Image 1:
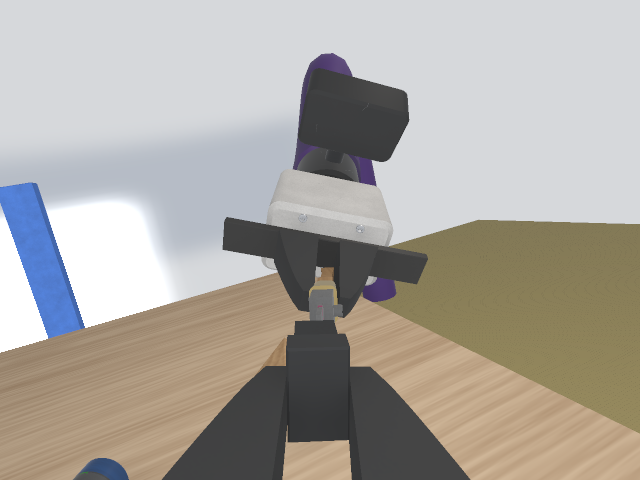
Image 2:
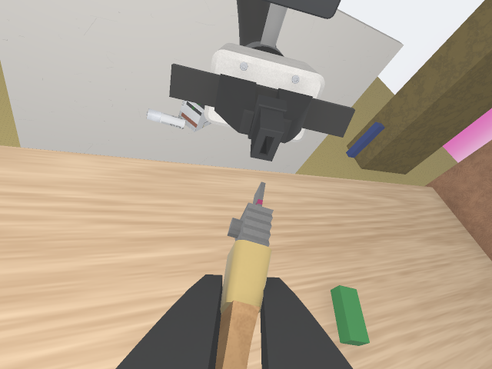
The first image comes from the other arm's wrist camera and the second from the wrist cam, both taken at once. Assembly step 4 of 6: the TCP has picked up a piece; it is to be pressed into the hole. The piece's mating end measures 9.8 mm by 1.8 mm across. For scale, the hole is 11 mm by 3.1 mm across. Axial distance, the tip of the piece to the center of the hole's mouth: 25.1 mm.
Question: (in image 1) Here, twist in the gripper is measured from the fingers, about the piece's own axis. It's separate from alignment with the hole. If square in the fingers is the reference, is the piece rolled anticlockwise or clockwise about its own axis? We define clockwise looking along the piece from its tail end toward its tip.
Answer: clockwise
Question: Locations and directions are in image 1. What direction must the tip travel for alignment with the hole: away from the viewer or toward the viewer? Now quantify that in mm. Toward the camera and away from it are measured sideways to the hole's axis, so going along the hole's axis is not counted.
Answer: 2 mm toward
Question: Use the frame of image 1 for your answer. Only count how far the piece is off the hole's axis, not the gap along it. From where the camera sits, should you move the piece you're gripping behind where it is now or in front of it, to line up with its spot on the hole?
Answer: In front
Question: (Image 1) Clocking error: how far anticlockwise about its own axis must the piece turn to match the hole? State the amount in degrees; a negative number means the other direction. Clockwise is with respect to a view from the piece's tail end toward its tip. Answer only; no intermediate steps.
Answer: 3
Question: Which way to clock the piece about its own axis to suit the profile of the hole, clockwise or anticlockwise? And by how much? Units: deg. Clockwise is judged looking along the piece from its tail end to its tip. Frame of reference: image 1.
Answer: 3° anticlockwise
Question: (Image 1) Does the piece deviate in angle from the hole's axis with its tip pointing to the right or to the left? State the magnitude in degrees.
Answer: 7° left
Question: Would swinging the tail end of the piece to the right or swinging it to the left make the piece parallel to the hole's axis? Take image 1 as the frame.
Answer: left
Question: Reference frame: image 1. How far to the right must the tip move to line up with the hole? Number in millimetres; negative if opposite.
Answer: -2
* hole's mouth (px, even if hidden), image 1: [314, 351]
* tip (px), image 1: [318, 327]
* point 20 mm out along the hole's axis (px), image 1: [312, 328]
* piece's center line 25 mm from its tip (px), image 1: [323, 307]
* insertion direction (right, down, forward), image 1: [0.05, 0.09, -0.99]
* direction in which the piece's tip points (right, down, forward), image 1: [-0.07, 0.09, -0.99]
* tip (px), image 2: [259, 189]
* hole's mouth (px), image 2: [266, 146]
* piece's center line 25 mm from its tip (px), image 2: [250, 242]
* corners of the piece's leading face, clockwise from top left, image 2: [261, 181], [265, 182], [258, 195], [254, 194]
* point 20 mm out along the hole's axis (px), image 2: [266, 178]
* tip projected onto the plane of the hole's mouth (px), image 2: [260, 147]
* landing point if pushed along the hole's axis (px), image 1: [322, 356]
